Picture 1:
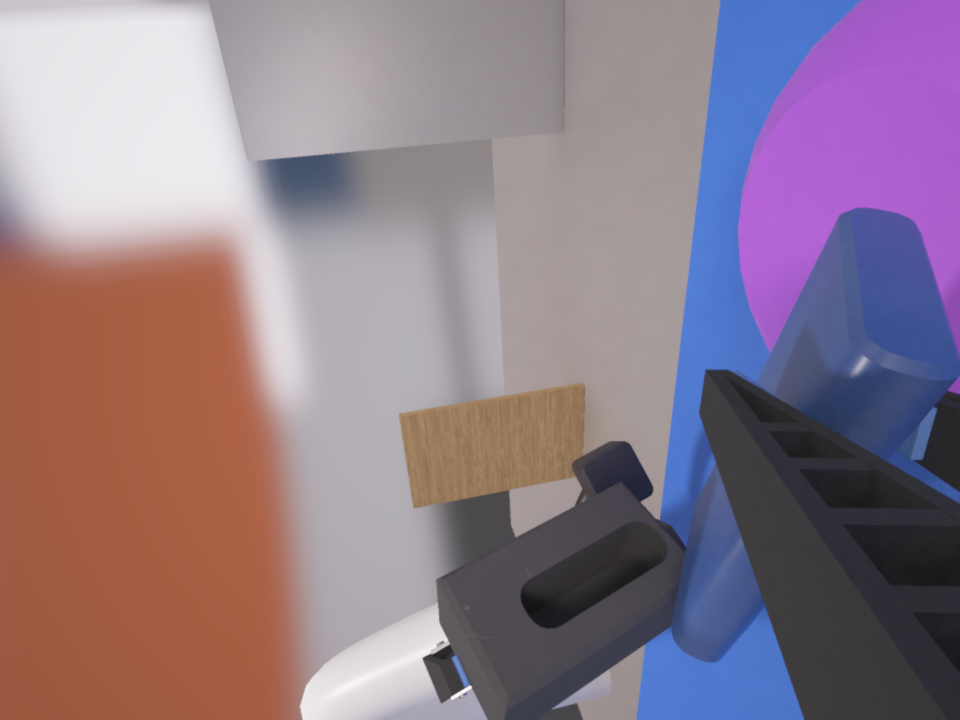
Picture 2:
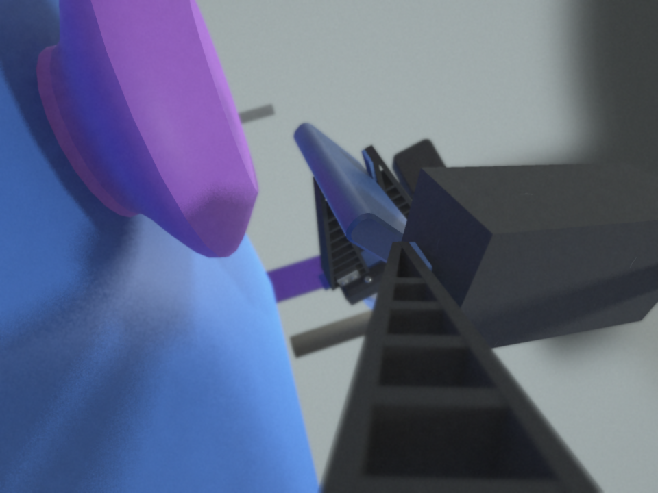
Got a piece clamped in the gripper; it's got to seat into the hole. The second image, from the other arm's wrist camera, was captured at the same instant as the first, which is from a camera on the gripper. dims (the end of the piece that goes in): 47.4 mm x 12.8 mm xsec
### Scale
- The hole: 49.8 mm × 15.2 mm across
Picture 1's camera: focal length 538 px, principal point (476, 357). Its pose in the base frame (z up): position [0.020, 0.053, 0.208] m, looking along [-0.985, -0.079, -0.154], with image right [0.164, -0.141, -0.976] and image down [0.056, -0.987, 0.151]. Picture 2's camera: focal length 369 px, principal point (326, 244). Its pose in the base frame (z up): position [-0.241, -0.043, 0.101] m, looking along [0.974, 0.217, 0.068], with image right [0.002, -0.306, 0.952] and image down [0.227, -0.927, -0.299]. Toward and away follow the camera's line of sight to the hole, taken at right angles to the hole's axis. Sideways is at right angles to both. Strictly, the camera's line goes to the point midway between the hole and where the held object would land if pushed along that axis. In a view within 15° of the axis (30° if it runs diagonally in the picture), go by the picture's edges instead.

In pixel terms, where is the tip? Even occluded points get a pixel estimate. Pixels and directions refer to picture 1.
(706, 573)
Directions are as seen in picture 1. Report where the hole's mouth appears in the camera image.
(596, 570)
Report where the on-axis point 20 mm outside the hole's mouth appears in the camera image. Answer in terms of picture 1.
(608, 535)
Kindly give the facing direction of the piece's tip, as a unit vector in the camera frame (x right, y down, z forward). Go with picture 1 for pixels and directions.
[-0.01, 0.75, 0.66]
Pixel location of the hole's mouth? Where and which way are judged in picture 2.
(482, 226)
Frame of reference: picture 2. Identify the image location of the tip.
(397, 252)
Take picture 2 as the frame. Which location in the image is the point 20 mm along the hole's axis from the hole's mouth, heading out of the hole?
(449, 196)
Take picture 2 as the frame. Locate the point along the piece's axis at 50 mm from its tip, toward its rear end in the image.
(354, 188)
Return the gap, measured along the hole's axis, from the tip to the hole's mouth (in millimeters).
15 mm
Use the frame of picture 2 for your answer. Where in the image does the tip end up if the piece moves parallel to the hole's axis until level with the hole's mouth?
(416, 278)
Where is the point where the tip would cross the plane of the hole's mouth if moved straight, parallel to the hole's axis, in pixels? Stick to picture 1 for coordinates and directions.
(691, 598)
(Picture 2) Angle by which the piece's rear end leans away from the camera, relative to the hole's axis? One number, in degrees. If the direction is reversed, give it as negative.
0.0
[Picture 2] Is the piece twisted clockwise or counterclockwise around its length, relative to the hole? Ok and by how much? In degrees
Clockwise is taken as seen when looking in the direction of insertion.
counterclockwise, 35.3°
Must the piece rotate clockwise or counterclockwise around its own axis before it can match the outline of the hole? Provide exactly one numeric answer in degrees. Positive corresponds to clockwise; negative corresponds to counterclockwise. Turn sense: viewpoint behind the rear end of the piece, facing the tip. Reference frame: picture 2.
35.3
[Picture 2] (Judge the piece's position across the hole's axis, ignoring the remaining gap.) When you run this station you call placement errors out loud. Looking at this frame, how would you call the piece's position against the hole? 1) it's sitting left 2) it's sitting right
1
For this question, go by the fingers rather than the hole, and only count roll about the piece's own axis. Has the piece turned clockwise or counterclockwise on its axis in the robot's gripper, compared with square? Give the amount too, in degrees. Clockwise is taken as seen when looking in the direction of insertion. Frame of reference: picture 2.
clockwise, 24.7°
